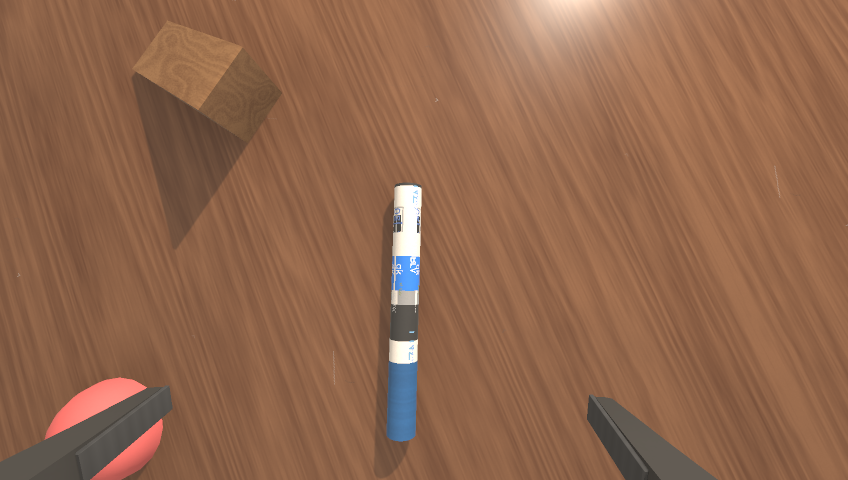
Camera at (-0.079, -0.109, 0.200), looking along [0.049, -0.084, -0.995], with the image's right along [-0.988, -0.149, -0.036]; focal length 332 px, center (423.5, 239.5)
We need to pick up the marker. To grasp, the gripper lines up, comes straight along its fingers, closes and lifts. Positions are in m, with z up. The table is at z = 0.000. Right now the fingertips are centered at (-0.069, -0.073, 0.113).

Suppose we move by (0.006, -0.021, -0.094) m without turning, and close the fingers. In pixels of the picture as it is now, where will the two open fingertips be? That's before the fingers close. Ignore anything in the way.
(304, 291) and (500, 293)

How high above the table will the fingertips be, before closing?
0.019 m

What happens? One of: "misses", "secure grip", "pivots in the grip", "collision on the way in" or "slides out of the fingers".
misses
